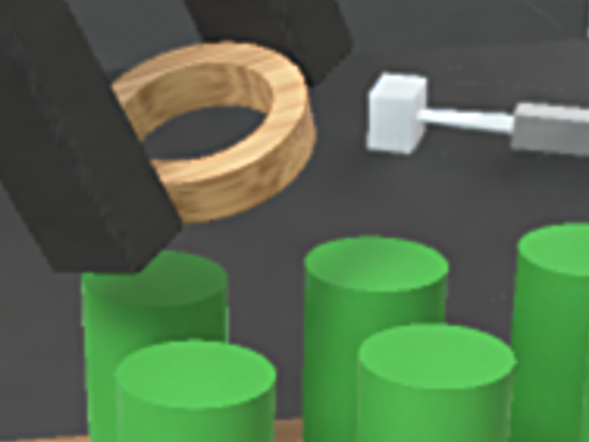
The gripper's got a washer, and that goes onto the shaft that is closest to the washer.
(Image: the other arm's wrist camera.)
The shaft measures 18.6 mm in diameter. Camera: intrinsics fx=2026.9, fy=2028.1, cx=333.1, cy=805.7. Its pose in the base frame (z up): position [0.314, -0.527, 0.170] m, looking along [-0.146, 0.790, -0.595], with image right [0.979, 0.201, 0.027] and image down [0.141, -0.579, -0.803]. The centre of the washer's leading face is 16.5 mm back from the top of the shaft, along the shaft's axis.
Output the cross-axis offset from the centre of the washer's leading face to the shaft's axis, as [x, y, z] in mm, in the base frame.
[-6.9, -0.4, 0.0]
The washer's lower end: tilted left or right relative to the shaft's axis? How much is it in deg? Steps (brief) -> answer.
Lower end at (206, 153)
10 mm back along its center line: (188, 82)
If it were straight, that would be at (205, 69)
The difference has a component of 18.1 px left
At about 8.44 px/mm, that's 18.1 / 8.44 = 2.1 mm
Its tail end leans asin(2.1 / 10) = 12° that way, so its lower end points right
So: 12 degrees right
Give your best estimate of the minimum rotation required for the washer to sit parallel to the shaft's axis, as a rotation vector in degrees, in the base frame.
[-19, 8, 0]
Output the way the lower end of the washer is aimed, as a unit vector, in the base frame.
[0.13, 0.33, -0.94]
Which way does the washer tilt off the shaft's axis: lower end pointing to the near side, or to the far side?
far side
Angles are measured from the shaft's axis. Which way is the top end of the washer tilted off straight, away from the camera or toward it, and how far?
Toward the camera, 17 degrees
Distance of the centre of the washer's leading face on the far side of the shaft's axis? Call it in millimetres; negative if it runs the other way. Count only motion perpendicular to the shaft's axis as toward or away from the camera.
-1.5
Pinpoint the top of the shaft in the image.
(154, 277)
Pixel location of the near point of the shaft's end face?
(154, 306)
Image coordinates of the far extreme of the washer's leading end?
(197, 89)
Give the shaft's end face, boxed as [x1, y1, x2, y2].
[81, 250, 227, 306]
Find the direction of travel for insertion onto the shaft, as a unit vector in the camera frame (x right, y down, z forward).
[-0.03, 0.80, 0.60]
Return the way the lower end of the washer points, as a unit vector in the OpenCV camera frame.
[0.17, 0.58, 0.80]
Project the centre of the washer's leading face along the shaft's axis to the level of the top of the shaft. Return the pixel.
(207, 282)
